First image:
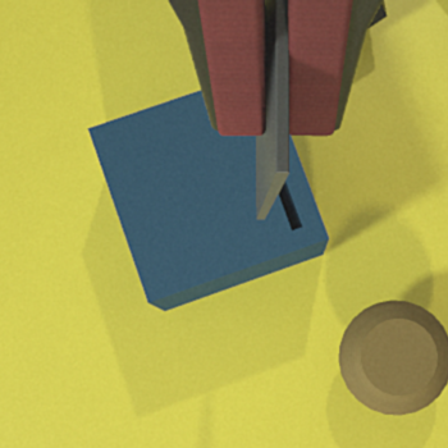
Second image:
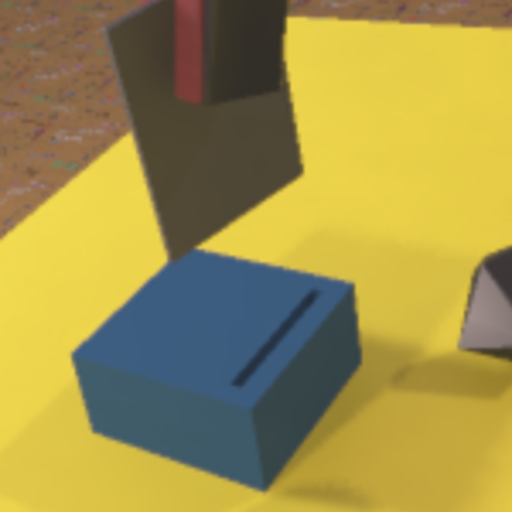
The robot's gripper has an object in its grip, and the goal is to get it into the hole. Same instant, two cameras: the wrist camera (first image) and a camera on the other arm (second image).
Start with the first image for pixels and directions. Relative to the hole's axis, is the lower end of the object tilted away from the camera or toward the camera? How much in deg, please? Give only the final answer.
Away, 7°
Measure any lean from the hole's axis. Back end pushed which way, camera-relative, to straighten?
Away from the camera.
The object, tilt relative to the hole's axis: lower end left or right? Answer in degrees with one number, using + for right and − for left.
-4
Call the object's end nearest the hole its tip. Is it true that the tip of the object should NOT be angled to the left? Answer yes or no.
yes
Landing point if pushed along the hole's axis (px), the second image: (258, 340)
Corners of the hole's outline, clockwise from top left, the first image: (242, 96), (253, 93), (302, 227), (291, 230)
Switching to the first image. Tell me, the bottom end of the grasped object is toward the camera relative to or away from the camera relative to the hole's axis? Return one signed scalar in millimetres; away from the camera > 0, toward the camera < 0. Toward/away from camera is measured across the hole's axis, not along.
-5.5
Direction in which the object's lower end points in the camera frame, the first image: [-0.10, -0.02, 0.99]
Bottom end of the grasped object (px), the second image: (238, 216)
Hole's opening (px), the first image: (272, 161)
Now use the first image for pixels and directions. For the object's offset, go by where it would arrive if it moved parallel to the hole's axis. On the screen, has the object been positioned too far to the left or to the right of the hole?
It has been positioned too far to the left.
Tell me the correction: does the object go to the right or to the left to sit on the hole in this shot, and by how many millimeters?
To the right, 3.1 millimeters
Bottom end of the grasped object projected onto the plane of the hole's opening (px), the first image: (264, 177)
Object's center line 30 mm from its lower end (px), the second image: (218, 126)
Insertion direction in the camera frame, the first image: [-0.02, 0.09, 1.00]
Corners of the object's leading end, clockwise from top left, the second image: (168, 261), (299, 171), (304, 174), (173, 264)
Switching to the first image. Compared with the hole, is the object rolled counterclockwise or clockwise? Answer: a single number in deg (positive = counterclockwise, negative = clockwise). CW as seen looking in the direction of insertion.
-20
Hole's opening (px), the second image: (278, 335)
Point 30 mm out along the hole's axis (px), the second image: (266, 250)
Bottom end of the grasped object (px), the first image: (260, 132)
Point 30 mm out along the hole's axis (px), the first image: (270, 129)
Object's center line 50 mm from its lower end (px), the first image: (273, 70)
